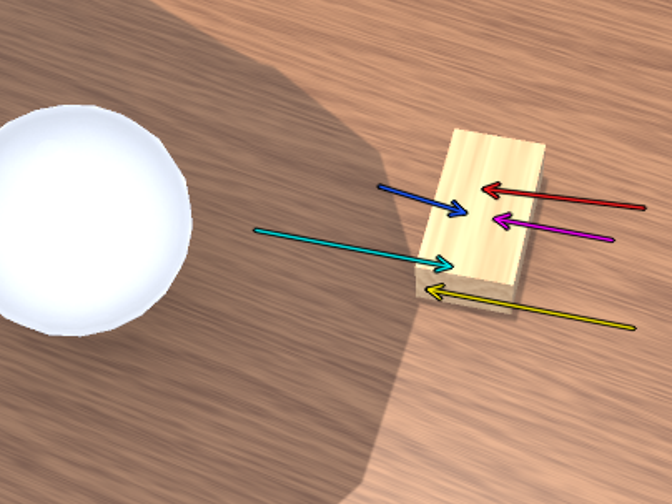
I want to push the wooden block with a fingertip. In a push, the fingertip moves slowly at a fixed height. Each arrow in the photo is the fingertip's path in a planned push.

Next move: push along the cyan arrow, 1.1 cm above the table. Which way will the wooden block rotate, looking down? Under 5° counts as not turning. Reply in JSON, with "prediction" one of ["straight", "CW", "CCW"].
{"prediction": "CCW"}
